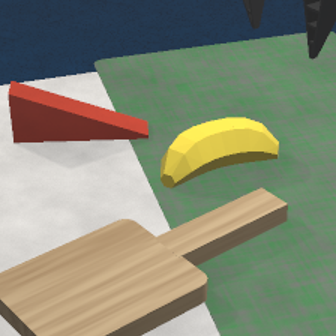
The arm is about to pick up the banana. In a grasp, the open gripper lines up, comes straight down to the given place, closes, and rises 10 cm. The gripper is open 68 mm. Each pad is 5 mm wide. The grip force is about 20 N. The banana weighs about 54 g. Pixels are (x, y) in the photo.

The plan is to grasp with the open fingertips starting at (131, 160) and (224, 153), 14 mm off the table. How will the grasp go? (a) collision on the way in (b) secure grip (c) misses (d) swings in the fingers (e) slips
a
